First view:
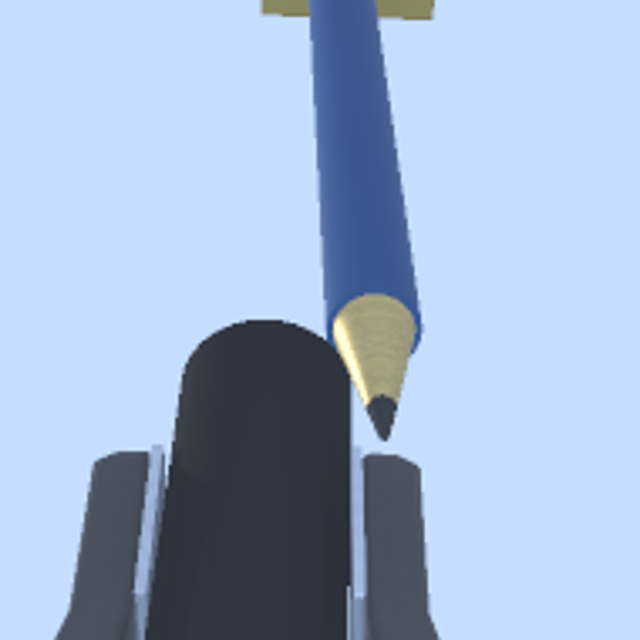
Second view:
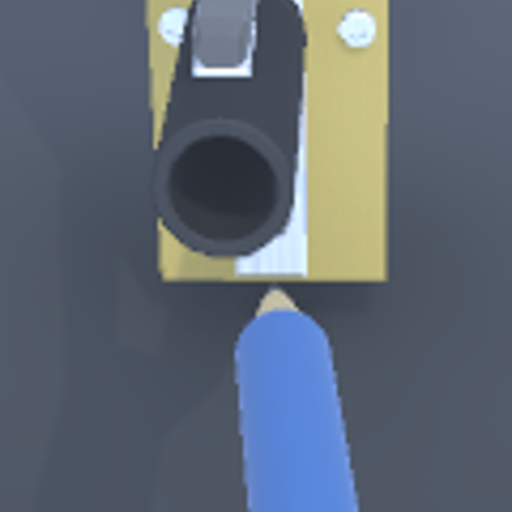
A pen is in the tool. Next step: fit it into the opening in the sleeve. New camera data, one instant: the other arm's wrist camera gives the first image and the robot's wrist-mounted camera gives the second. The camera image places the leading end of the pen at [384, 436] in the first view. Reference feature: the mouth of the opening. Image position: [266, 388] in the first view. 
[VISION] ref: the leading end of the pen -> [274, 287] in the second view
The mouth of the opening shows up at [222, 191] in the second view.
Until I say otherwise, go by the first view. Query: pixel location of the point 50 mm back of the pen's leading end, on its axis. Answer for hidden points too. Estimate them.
[359, 183]
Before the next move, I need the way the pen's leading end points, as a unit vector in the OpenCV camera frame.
[0.02, 0.51, -0.86]
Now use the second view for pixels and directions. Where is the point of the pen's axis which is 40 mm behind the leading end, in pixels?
[295, 451]
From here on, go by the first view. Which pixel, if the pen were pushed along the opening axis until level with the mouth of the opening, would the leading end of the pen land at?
[384, 437]
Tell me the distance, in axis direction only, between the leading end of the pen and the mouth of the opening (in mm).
0 mm
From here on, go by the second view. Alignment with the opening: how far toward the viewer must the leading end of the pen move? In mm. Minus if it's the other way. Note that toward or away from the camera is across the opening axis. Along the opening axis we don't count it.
9
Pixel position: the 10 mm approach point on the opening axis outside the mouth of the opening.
[216, 229]
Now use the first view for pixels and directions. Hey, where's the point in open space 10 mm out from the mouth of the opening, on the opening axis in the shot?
[272, 320]
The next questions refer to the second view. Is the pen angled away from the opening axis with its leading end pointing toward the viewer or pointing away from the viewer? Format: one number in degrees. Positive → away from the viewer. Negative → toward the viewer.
3
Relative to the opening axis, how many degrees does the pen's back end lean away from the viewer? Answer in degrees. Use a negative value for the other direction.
-3
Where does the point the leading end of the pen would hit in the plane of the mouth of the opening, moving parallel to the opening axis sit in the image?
[274, 287]
